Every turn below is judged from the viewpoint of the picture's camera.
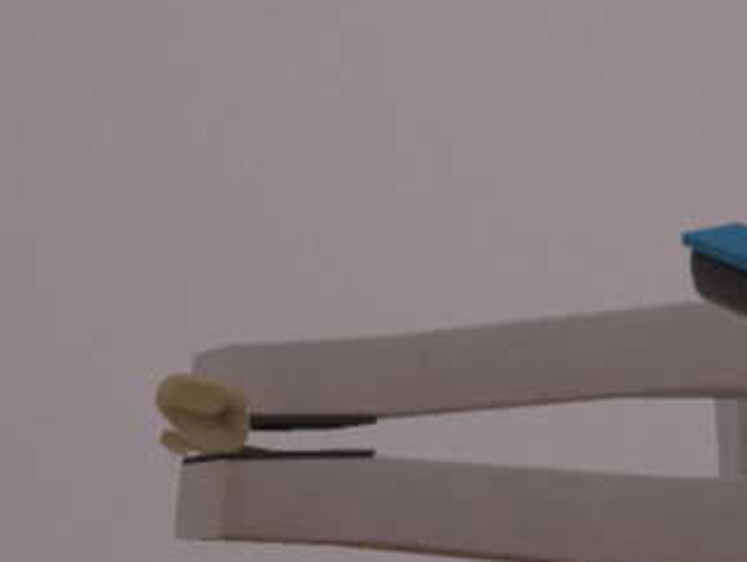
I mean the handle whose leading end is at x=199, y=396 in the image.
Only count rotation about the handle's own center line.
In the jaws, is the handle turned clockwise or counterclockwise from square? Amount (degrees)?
clockwise, 12 deg
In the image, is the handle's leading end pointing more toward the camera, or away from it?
toward
